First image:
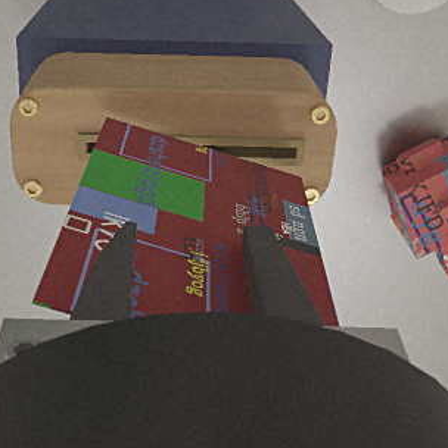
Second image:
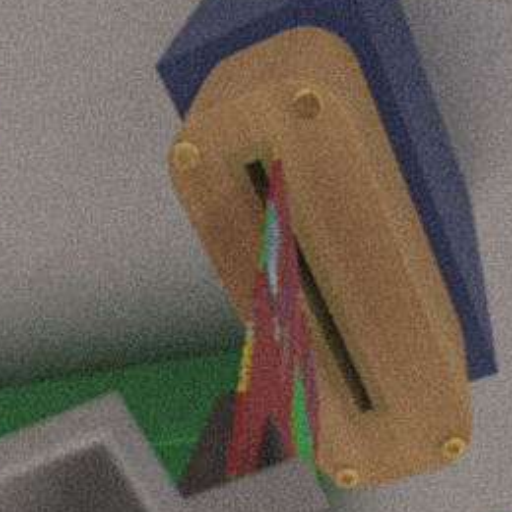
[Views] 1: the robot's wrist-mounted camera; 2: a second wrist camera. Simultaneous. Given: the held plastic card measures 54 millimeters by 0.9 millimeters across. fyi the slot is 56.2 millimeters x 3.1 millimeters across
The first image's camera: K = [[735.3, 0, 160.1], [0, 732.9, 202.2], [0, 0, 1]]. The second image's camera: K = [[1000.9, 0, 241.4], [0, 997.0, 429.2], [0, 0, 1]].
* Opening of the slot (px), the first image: (191, 150)
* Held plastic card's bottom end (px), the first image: (204, 148)
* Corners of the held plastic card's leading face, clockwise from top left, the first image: (111, 118), (296, 175), (295, 178), (110, 121)
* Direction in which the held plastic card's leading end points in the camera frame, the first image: [0.07, -0.44, 0.90]
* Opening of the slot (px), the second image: (313, 295)
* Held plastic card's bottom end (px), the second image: (299, 287)
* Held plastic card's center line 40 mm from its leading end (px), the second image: (288, 415)
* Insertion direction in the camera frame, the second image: [0.12, -0.57, 0.81]
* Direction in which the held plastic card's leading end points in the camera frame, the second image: [0.08, -0.61, 0.79]
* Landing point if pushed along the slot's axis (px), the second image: (300, 283)
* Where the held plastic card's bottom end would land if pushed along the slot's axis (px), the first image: (204, 146)
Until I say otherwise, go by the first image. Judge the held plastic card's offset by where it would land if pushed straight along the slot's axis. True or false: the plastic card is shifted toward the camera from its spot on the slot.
True
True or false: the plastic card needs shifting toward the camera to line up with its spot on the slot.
False
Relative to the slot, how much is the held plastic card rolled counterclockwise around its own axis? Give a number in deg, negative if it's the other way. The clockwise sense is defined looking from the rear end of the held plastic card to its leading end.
-16
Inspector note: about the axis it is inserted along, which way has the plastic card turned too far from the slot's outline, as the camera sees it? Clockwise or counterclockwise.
clockwise
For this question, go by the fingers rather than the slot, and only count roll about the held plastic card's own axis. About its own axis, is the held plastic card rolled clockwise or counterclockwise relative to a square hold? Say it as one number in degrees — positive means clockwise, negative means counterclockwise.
16
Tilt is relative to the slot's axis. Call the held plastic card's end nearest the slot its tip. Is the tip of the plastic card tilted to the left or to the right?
The tip is tilted to the right.
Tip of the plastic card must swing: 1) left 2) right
1
